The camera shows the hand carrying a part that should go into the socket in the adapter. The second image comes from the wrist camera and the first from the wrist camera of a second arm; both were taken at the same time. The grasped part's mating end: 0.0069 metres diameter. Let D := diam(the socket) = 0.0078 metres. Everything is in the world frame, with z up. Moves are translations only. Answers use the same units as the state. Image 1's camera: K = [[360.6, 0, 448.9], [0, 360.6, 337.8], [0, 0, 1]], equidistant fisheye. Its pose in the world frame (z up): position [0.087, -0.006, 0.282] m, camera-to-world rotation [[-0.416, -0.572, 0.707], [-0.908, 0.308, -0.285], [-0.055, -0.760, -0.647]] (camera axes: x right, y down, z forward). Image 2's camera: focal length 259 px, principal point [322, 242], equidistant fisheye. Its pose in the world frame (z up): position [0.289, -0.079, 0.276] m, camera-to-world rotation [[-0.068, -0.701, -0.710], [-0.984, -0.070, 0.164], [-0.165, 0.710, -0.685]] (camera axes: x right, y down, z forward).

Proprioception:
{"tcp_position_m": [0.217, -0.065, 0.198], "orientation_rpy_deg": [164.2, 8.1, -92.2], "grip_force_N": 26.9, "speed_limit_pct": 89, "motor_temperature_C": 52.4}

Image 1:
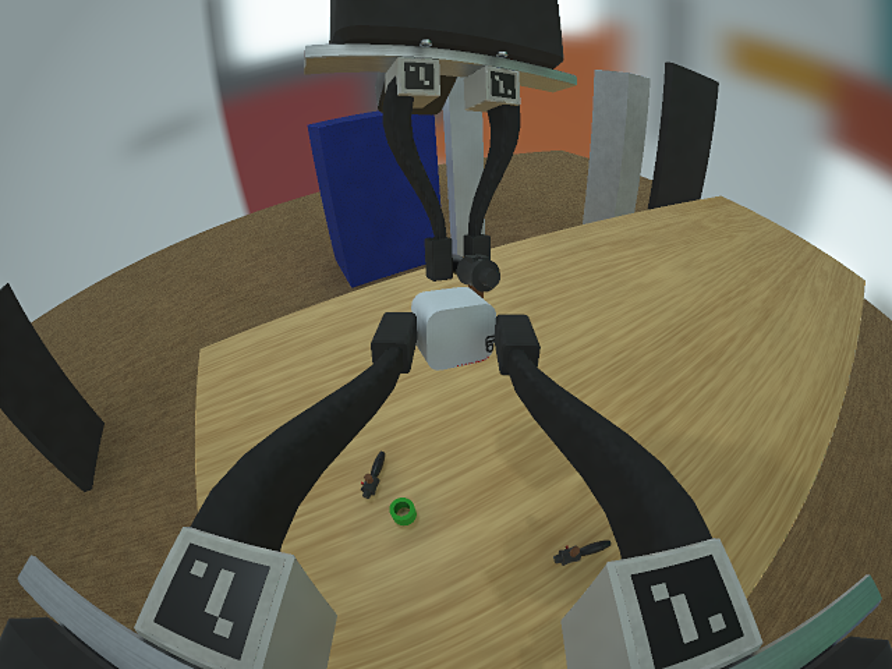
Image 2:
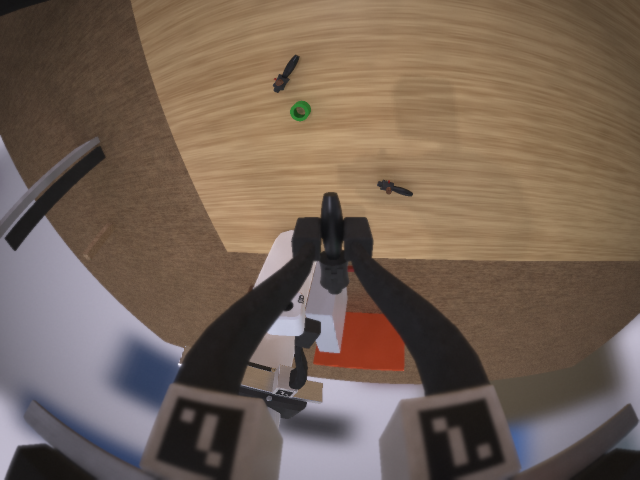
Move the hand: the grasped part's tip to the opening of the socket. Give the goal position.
[0.202, -0.039, 0.201]
